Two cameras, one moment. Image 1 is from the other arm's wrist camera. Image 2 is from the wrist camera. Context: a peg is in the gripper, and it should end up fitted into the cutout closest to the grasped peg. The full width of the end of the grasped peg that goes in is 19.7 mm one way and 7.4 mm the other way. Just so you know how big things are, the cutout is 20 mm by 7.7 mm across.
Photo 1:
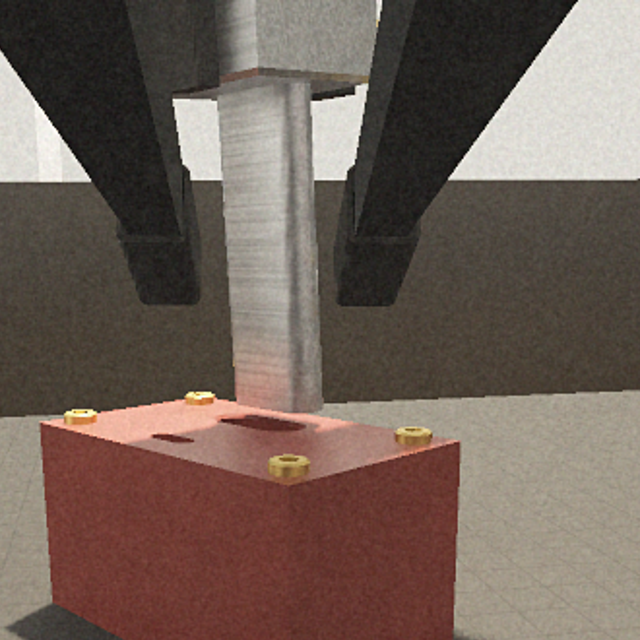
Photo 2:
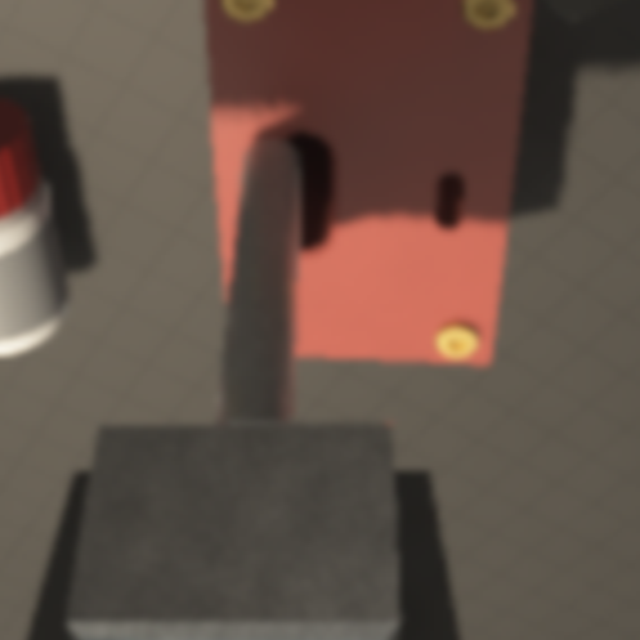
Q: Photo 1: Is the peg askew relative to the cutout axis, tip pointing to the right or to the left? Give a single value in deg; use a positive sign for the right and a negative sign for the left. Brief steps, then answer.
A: Tip at [278, 405]
50 mm back along its center line: [263, 117]
If it were straight, that would be at [276, 118]
The difference has a component of 12.6 px to the left
At about 5.85 px/mm, that's 12.6 / 5.85 = 2.2 mm
Its tail end leans asin(2.2 / 50) = 3° that way, so its tip points to the right
Final answer: 3
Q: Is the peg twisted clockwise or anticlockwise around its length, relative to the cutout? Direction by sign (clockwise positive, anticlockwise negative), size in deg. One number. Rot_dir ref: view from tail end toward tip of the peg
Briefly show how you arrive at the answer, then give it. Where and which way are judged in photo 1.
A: Across its tip, its midline runs from [264, 409] to [292, 402]
Matched to the cutout, that would run from [264, 409] to [292, 402]
So it's rolled about 0°
Final answer: 0
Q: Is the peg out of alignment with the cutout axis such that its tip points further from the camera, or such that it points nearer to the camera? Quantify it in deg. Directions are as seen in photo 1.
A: Further, 2°
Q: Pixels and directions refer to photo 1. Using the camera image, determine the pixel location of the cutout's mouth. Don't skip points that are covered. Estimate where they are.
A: [257, 422]
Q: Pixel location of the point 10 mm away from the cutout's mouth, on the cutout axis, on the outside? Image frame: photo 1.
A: [257, 368]
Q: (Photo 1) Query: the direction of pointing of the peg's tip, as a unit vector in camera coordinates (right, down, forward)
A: [0.06, 0.96, 0.27]
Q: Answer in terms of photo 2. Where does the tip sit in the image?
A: [271, 199]
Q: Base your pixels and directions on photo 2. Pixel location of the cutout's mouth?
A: [303, 196]
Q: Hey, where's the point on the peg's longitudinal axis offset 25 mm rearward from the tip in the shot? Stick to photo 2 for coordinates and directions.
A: [263, 320]
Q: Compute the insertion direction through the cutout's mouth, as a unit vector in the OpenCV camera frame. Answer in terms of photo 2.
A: [0.06, -0.80, 0.60]
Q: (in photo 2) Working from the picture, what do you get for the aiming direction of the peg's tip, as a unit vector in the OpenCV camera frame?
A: [0.00, -0.80, 0.60]
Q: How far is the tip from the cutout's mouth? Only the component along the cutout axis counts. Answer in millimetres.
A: 2.7 mm
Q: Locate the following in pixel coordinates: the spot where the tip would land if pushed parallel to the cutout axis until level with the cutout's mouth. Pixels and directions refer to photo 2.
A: [273, 187]
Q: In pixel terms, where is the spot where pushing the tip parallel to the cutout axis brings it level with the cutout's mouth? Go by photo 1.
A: [278, 420]
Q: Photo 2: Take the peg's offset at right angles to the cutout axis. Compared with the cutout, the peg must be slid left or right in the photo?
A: Right
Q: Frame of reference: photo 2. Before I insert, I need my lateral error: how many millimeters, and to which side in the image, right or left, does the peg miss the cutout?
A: 4.2 mm, left
